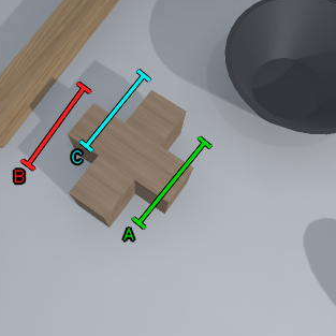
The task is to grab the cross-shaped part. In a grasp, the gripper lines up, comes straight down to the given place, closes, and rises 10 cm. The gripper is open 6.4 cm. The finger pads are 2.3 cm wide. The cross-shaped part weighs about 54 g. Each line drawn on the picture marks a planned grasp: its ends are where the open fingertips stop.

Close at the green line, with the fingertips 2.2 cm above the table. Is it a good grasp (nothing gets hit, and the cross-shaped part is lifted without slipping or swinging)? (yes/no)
yes
